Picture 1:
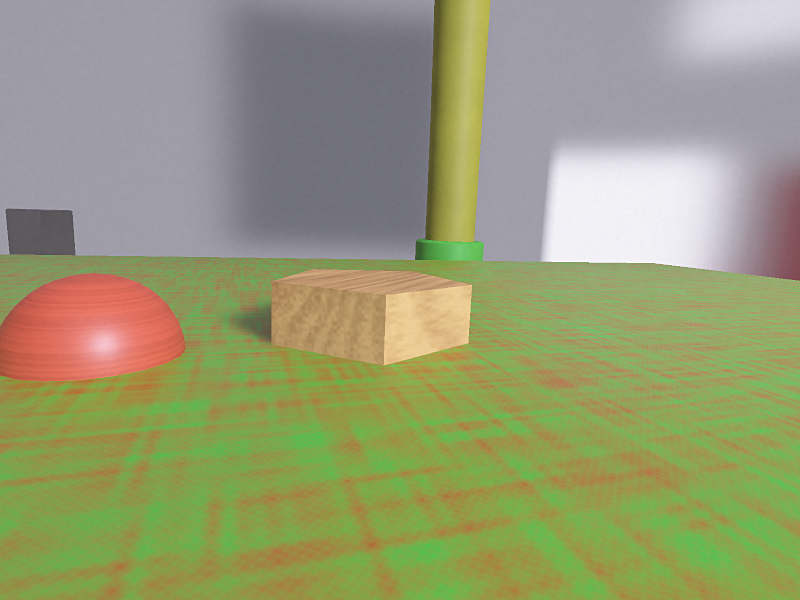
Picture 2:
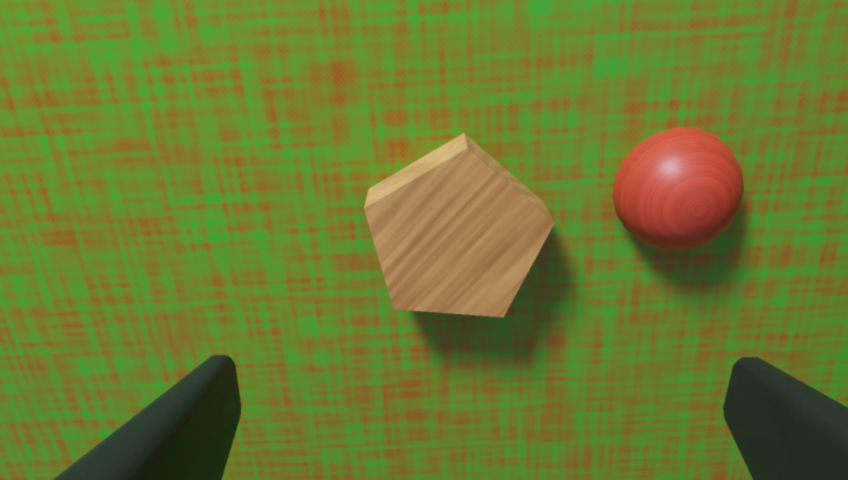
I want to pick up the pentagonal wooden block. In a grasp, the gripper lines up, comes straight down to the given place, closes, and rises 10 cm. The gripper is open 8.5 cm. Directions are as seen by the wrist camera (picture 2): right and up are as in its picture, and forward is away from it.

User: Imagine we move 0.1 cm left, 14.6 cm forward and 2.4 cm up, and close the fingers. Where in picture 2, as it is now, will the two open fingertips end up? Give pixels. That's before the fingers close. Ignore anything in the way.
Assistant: (340, 244) and (551, 244)

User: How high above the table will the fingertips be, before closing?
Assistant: 0.7 cm

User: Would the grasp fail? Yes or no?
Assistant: No

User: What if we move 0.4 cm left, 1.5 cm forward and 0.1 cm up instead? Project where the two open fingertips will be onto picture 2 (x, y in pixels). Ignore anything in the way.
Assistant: (241, 360) and (672, 362)

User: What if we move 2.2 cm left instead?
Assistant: (112, 385) and (602, 386)
